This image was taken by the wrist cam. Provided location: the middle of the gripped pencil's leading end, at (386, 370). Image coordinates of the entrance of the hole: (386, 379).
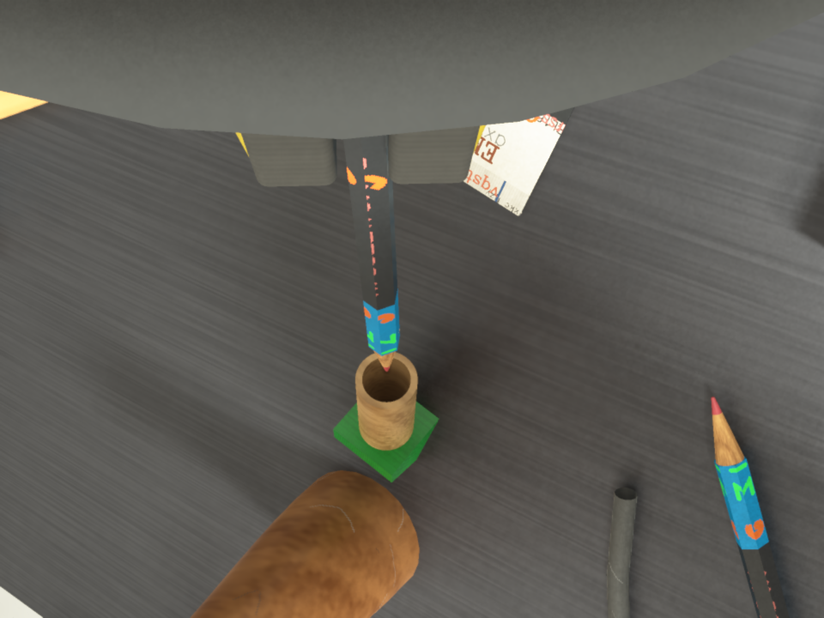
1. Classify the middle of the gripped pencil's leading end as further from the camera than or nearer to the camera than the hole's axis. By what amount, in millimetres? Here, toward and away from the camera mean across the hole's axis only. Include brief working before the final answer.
Leading end at (386, 370), hole at (386, 379)
Gap along the axis ≈ 8.1 mm
Pushed straight in, it lands at (386, 383)
Its miss has a component of 3.8 px nearer to the camera
Scale that way ≈ 3.88 px/mm
Offset = 3.8 / 3.88 = 1.0 mm
Final answer: 1.0 mm nearer
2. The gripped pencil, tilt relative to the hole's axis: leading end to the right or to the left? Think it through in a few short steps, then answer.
Leading end at (386, 370)
50 mm back along its center line: (377, 257)
If it were straight, that would be at (387, 260)
The difference has a component of 10.0 px to the left
At about 5.58 px/mm, that's 10.0 / 5.58 = 1.8 mm
Its tail end leans asin(1.8 / 50) = 2° that way, so its leading end points to the right
Final answer: Right
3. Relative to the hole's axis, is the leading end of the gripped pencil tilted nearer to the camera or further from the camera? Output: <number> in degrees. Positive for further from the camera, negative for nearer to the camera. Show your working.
If it were straight, the gripped pencil would be seen about 23° from end-on
It's seen about 24° from end-on
Its tail end leans 24 - 23 = 1° further from the camera, so its leading end points nearer to the camera
Final answer: -1
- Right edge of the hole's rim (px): (410, 379)
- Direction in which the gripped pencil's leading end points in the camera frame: [0.01, 0.46, 0.89]
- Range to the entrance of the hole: 20.9 cm
